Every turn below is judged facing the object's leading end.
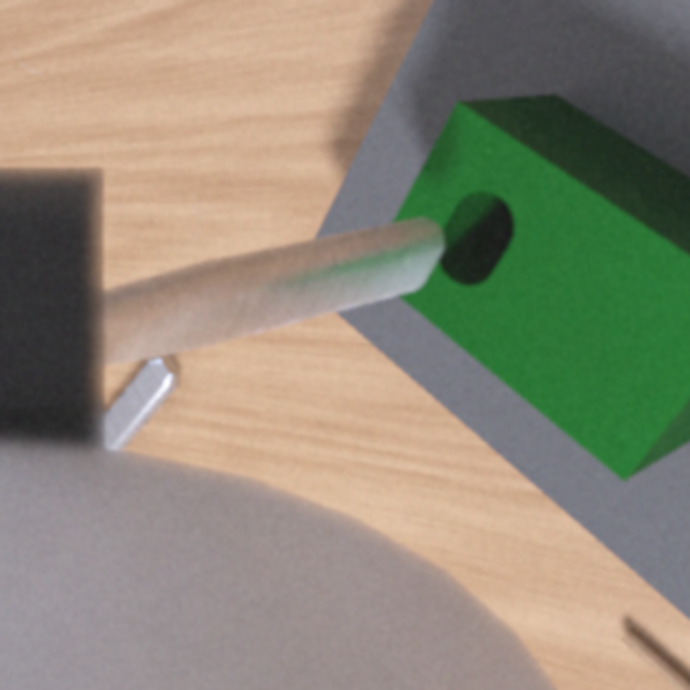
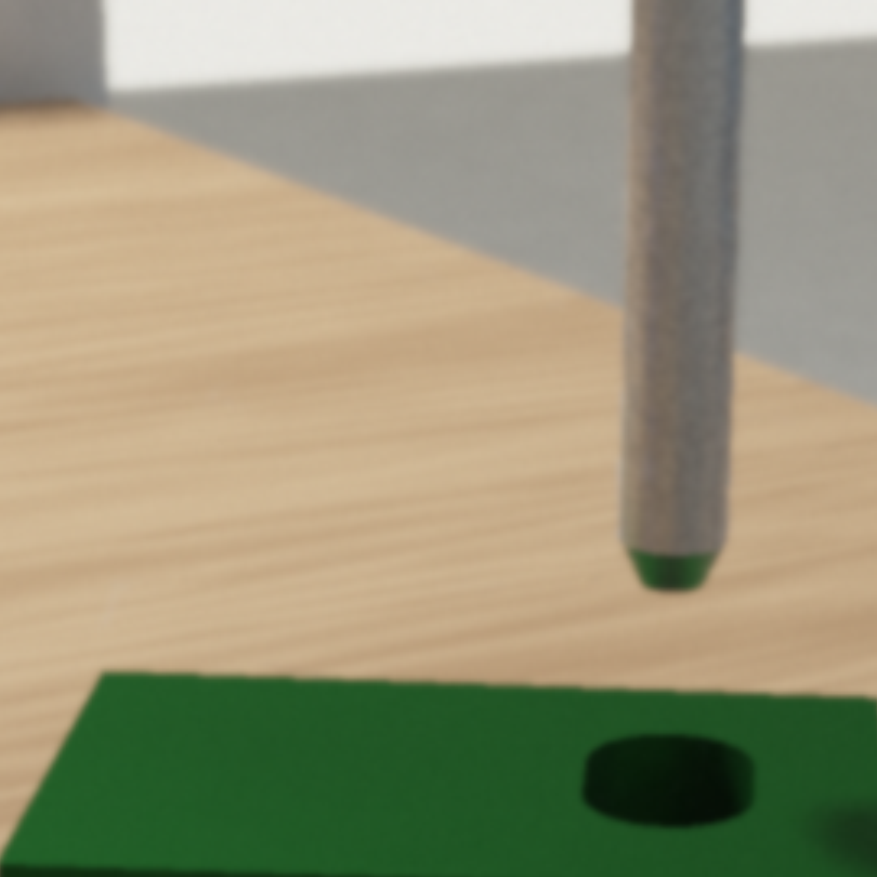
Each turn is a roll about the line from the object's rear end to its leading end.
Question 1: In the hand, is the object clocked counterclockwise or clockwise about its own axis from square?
Counterclockwise
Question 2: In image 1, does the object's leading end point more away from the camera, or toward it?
Away
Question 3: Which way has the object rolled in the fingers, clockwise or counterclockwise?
Counterclockwise
